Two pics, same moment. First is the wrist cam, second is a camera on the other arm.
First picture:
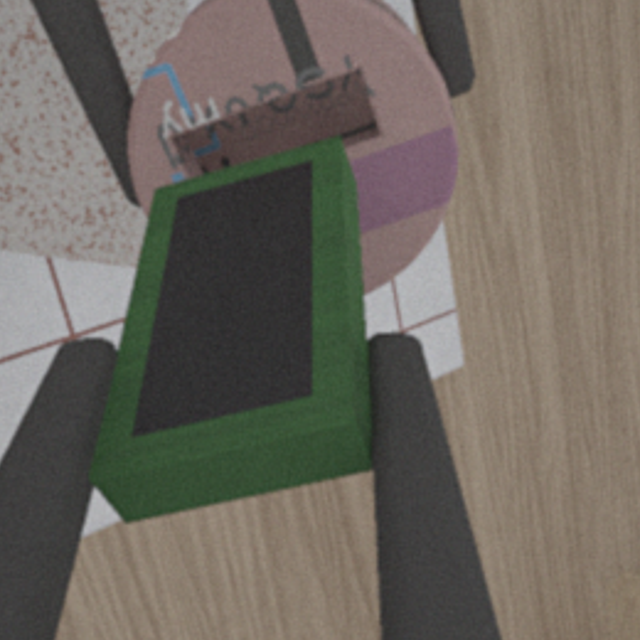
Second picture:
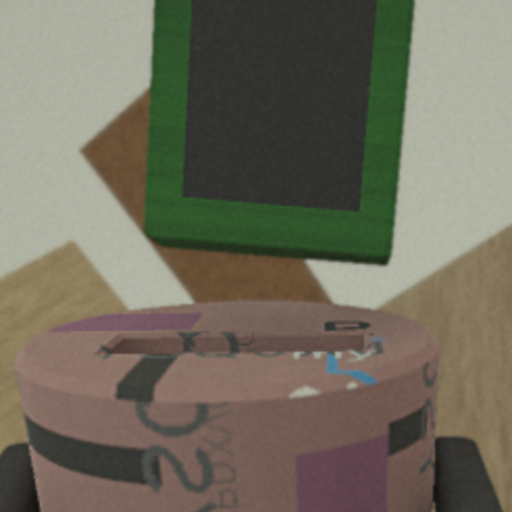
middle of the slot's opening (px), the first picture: (276,137)
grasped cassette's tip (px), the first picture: (256,185)
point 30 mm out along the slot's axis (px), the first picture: (269,192)
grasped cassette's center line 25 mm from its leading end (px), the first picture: (248,283)
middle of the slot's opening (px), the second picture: (239,341)
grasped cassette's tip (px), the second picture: (271,252)
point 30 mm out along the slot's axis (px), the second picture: (223,84)
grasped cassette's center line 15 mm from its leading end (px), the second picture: (279,131)
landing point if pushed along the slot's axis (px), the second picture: (275,335)
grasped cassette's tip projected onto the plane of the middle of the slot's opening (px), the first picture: (259,166)
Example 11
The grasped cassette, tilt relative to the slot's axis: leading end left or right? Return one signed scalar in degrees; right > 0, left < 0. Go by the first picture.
-2
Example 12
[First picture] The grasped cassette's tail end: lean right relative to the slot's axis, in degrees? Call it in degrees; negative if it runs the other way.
2
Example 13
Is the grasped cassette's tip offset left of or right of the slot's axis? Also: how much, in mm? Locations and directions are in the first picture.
2 mm left
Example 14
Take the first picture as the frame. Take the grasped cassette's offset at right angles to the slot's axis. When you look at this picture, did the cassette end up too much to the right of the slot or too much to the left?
left
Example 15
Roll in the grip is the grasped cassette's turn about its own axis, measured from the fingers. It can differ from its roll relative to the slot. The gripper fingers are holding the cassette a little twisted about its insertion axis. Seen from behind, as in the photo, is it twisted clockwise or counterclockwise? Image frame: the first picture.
Counterclockwise
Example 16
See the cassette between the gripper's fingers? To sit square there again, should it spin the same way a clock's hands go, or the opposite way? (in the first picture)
It should spin the same way as a clock's hands, by 16°.
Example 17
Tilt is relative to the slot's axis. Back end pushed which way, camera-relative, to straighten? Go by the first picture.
Toward the camera.
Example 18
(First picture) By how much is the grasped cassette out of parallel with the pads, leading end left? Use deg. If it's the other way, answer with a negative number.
1
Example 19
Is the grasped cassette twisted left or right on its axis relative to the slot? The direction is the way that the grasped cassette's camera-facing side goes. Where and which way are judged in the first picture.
right
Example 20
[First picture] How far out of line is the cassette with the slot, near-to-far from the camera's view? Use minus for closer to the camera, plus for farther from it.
+5 mm
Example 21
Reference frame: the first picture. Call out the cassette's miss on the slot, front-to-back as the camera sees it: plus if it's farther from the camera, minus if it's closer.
+5 mm
